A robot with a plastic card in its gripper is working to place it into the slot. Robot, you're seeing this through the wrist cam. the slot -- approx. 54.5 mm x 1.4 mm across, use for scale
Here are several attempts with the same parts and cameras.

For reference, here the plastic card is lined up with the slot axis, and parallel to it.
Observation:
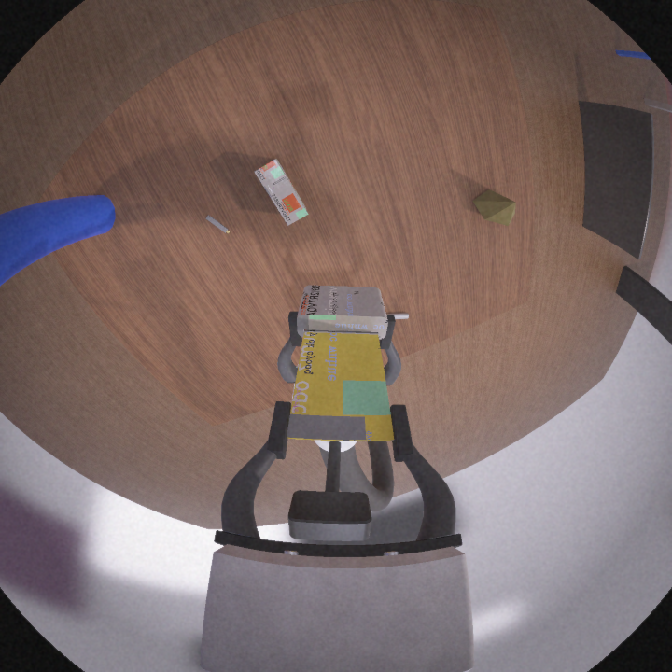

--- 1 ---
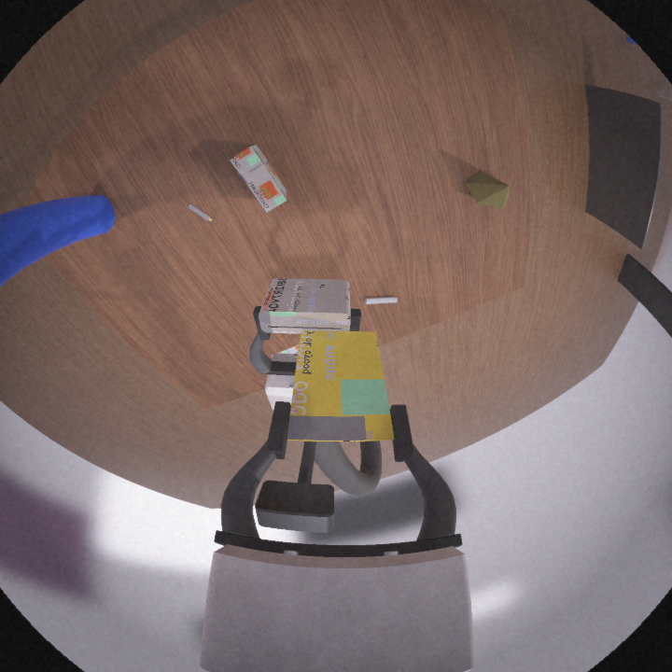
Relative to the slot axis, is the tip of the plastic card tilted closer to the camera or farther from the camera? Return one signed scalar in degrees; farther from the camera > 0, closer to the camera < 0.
3

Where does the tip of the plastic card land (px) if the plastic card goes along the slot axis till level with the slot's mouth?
[338, 330]

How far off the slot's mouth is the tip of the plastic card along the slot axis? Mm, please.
0.9 mm

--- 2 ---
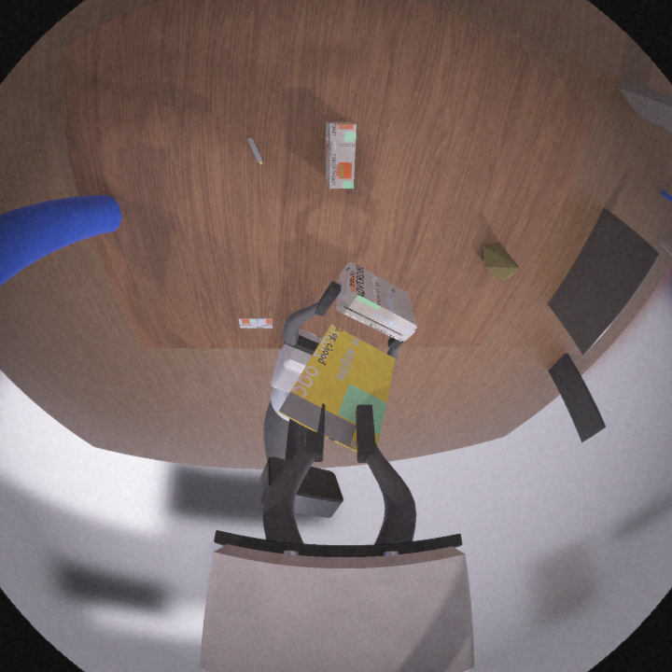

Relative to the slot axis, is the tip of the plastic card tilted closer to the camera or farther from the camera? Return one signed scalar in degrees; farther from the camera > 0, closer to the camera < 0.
11

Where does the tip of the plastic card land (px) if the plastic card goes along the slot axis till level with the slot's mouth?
[363, 327]

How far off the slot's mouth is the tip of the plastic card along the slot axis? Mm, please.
15.9 mm
